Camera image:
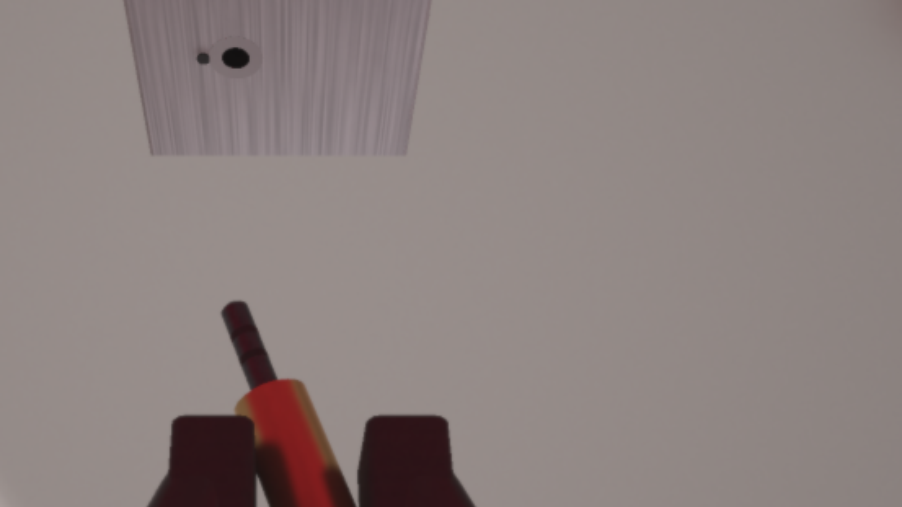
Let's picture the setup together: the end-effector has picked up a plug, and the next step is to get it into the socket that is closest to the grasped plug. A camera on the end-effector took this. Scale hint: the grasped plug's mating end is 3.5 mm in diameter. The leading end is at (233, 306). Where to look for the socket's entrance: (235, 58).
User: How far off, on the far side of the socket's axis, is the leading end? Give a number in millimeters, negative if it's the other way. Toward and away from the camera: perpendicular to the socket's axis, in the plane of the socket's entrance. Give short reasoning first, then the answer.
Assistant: Leading end at (233, 306), socket at (235, 58)
Gap along the axis ≈ 46.7 mm
Pushed straight in, it lands at (242, 46)
Its miss has a component of 12.0 px to the near side
Scale that way ≈ 5.05 px/mm
Offset = 12.0 / 5.05 = 2.4 mm
Answer: -2.4
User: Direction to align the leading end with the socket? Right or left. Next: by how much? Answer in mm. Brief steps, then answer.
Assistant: Leading end at (233, 306), socket at (235, 58)
Gap along the axis ≈ 46.7 mm
Pushed straight in, it lands at (242, 46)
Its miss has a component of 6.0 px right
Scale that way ≈ 6.59 px/mm
Offset = 6.0 / 6.59 = 0.9 mm
Answer: left, 0.9 mm
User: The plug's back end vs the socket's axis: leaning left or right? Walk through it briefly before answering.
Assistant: Leading end at (233, 306)
20 mm back along its center line: (287, 444)
If it were straight, that would be at (227, 456)
The difference has a component of 59.5 px right
At about 8.89 px/mm, that's 59.5 / 8.89 = 6.7 mm
Its back end leans asin(6.7 / 20) = 20° that way, so its leading end points left
Answer: right
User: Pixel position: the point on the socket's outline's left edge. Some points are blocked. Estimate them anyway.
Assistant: (221, 57)
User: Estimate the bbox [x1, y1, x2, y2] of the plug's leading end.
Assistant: [223, 300, 242, 312]
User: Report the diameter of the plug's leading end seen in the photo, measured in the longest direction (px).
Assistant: 20 px
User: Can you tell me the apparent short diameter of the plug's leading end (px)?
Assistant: 11 px
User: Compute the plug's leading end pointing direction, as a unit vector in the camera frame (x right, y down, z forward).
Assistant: [-0.34, -0.78, 0.53]
